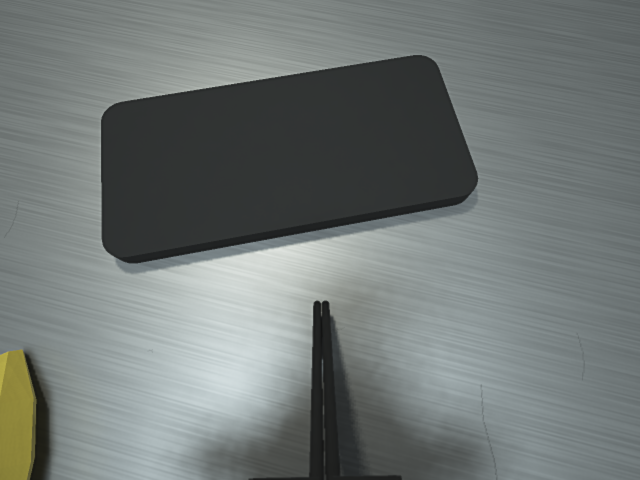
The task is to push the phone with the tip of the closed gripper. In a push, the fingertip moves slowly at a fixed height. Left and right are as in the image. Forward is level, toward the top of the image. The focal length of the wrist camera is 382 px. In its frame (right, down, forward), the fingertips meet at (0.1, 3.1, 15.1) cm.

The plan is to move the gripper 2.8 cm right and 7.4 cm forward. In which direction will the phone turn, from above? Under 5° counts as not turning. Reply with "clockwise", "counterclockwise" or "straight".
counterclockwise
